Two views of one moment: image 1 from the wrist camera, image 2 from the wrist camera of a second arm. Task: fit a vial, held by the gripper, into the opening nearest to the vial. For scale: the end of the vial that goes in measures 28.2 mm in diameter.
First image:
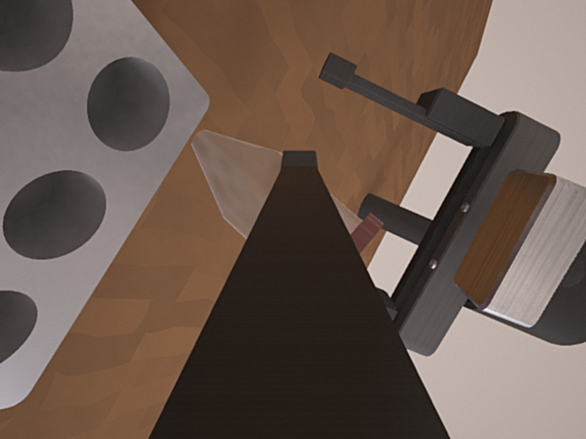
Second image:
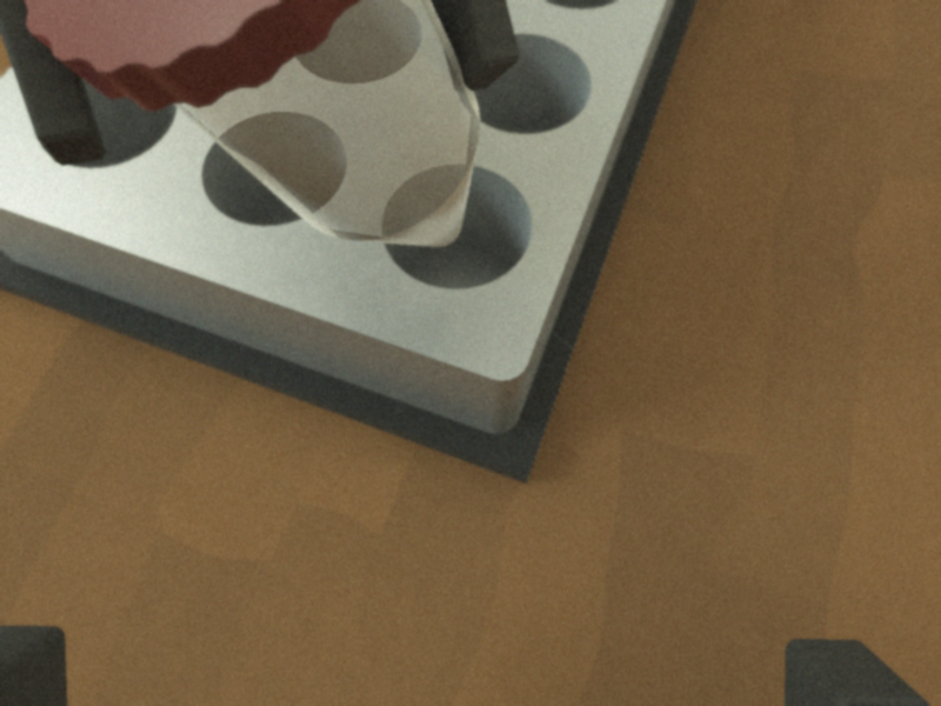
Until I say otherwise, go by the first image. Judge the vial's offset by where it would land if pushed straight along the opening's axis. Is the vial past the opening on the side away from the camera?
Yes
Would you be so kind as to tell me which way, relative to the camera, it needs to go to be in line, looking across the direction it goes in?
Toward the camera
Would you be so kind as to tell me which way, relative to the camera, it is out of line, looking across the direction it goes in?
Away from the camera
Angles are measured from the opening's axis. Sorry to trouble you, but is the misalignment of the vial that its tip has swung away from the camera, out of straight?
No
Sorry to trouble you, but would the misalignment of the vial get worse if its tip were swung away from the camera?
No
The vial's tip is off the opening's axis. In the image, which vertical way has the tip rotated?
Up
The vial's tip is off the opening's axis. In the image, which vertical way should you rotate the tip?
Down
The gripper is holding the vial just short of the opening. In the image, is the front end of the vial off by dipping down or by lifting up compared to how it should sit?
up
